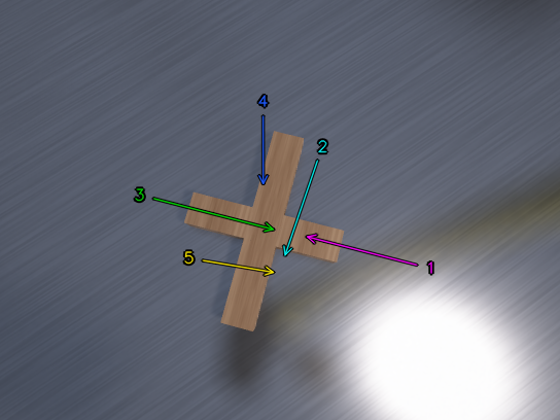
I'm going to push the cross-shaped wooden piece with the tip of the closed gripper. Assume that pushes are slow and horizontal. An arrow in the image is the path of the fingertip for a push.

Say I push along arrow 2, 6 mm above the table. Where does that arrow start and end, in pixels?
From (317, 160) to (285, 254)

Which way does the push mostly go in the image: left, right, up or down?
down

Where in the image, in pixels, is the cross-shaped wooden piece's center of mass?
(264, 228)

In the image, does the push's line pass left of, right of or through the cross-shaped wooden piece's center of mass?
Right of it

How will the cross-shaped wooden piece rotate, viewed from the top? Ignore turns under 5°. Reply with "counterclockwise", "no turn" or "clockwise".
clockwise
